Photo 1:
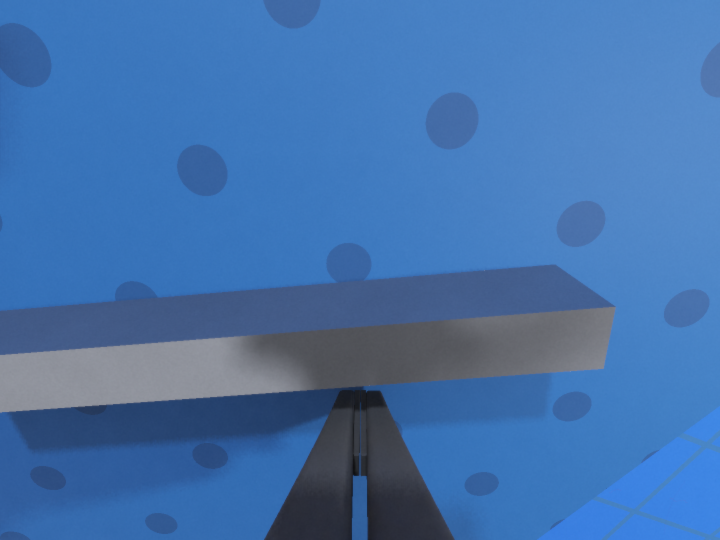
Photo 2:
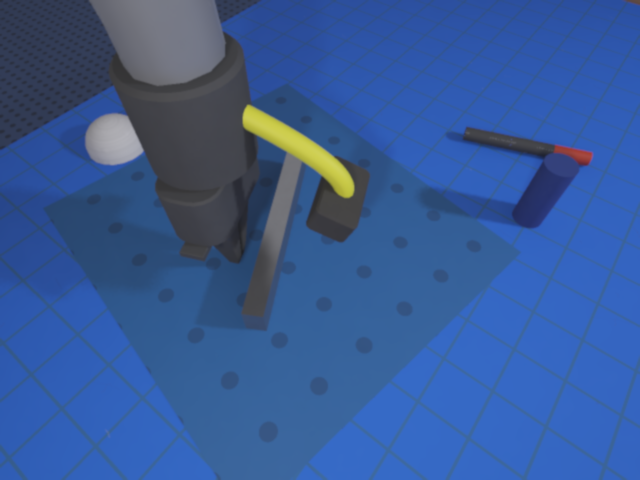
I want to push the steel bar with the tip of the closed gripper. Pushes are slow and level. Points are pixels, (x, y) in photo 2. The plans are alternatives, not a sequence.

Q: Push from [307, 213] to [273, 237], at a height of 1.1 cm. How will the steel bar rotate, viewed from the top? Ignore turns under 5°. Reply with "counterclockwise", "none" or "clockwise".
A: none

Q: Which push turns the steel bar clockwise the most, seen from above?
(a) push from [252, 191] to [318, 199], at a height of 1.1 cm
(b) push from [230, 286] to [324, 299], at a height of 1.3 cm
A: (a)

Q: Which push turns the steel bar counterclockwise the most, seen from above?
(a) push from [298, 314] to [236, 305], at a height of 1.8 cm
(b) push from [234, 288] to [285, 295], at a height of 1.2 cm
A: (b)
